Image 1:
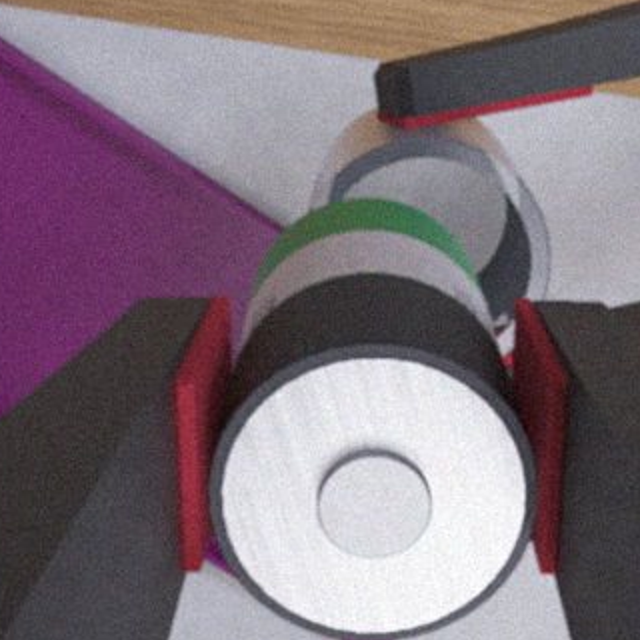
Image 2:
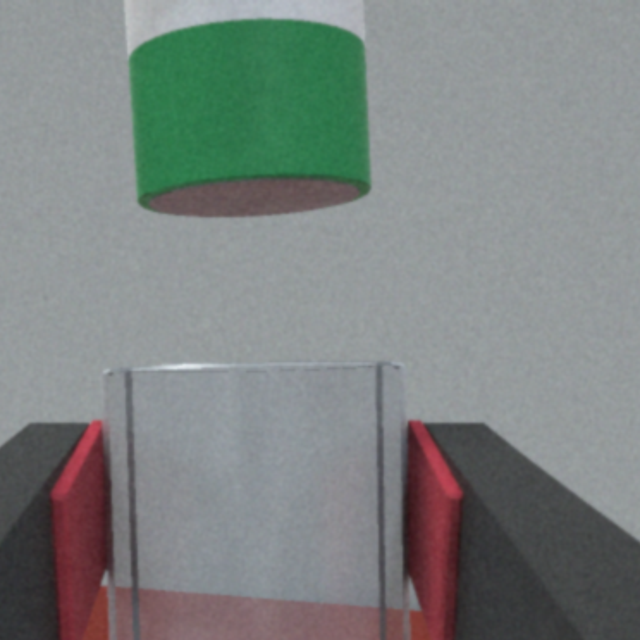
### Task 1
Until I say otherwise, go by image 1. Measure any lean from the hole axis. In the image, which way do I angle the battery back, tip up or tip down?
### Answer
Tip down
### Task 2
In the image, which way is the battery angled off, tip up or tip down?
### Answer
Tip up
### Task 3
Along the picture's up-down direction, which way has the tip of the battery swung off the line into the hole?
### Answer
Upward
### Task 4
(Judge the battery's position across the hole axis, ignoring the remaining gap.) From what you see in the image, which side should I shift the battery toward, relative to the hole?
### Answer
The right
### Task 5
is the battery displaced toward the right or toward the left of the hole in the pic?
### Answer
toward the left
